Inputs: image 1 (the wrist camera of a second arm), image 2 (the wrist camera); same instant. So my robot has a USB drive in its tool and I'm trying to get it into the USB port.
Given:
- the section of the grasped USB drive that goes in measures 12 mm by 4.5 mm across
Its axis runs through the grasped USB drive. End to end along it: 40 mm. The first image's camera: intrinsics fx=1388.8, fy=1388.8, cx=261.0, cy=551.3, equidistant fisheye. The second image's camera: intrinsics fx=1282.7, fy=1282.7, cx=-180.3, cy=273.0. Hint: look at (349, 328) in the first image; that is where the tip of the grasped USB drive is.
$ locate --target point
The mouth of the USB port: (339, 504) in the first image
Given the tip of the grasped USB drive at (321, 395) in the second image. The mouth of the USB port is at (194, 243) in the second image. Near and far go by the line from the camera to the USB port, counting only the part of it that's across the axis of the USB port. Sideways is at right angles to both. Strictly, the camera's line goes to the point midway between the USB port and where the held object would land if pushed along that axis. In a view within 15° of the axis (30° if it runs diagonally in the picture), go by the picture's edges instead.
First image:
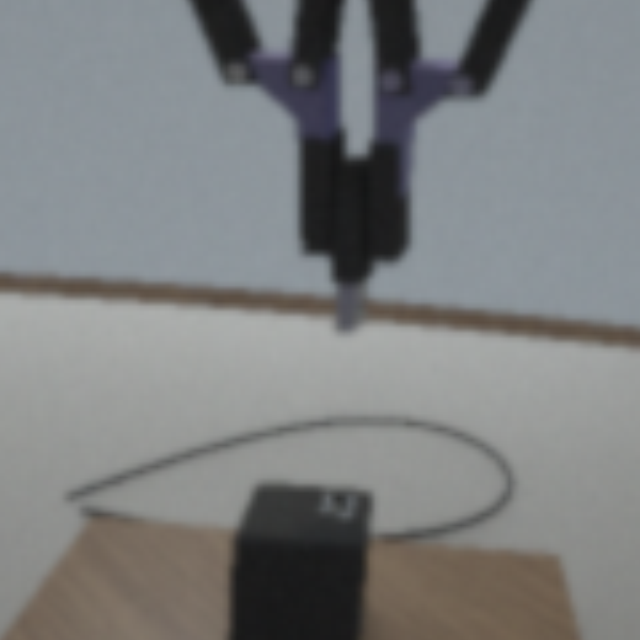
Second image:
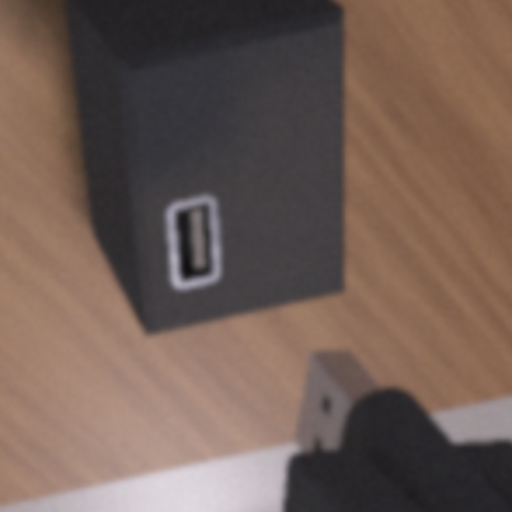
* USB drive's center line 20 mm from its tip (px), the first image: (354, 243)
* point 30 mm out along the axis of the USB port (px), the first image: (346, 385)
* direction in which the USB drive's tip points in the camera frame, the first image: [-0.04, 0.92, 0.39]
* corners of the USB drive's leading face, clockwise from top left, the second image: (310, 350), (350, 348), (331, 438), (292, 440)
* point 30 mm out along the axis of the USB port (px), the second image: (273, 363)
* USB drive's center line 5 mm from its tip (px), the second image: (340, 421)
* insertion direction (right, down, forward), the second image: [-0.08, -0.51, 0.85]
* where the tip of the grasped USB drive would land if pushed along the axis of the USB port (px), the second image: (190, 204)
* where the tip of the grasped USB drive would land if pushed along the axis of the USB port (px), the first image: (338, 512)

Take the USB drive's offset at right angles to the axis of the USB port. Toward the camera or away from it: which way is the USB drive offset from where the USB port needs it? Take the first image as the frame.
Toward

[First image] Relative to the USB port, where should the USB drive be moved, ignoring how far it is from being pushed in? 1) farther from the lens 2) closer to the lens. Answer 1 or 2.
1

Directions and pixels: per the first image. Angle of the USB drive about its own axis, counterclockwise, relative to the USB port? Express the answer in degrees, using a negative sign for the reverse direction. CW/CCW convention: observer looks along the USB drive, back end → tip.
-11

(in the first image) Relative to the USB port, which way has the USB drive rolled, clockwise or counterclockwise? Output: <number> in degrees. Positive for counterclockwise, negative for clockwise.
-11

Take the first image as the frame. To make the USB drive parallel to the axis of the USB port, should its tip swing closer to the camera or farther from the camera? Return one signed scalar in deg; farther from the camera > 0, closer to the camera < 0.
-3

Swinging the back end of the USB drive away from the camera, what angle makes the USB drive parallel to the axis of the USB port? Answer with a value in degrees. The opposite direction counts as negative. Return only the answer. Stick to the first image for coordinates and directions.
3

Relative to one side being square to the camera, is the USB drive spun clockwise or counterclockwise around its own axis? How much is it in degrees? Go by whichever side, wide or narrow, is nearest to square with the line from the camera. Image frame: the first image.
Can't tell exactly from this view: somewhere between 40° clockwise and 8° counterclockwise. I'd look again from closer, or from another side.
